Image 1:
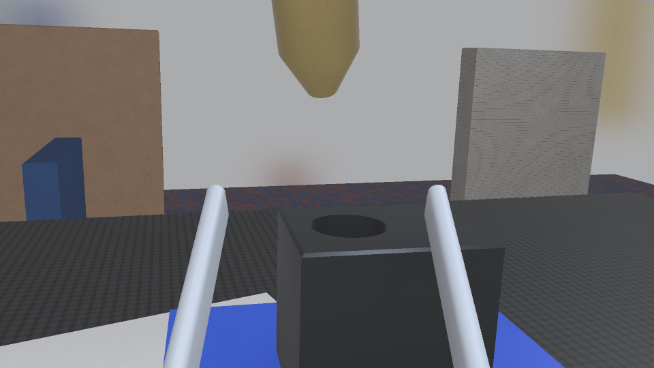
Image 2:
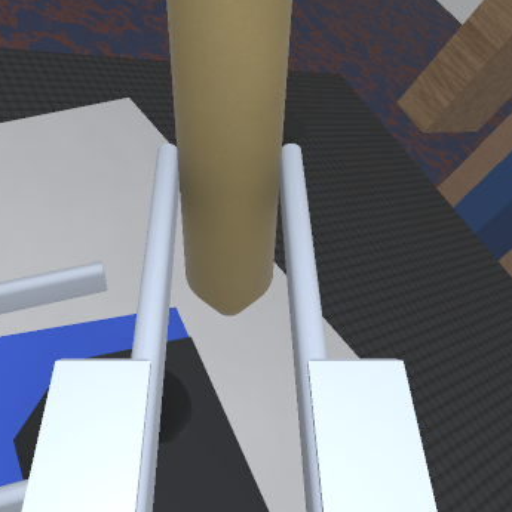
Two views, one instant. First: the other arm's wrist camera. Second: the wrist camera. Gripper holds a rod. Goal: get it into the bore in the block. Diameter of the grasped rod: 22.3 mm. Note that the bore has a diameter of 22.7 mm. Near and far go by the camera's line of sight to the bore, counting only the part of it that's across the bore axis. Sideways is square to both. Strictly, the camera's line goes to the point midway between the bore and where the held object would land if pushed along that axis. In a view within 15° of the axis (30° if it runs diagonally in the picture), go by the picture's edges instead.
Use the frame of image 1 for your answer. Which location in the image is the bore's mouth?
(348, 225)

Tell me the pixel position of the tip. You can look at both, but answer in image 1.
(322, 89)

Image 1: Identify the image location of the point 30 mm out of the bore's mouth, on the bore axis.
(352, 122)

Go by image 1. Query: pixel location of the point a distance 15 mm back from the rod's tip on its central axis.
(318, 41)

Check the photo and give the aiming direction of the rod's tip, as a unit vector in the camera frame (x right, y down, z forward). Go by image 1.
[0.06, 0.77, 0.64]

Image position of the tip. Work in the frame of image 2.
(229, 301)

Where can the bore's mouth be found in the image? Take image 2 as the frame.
(156, 402)

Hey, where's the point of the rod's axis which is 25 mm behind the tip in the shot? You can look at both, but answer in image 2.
(229, 240)

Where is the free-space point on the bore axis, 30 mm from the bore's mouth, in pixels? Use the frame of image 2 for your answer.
(203, 348)

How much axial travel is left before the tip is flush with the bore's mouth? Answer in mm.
38.5 mm

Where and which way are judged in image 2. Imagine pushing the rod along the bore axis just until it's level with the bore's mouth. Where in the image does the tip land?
(168, 373)

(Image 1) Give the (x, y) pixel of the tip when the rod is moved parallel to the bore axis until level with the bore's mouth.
(318, 218)

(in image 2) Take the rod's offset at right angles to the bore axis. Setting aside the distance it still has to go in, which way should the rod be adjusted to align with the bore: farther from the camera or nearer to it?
Nearer

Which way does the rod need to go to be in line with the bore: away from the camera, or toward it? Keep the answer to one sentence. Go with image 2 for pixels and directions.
It needs to go toward the camera.

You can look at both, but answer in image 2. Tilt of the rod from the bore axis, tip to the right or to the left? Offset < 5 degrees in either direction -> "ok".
right

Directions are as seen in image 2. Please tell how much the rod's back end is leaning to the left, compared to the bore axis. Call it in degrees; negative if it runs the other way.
+22.2

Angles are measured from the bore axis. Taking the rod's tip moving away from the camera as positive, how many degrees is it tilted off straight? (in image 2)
18.1°

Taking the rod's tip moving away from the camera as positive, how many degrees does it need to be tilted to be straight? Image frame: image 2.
-18.1°
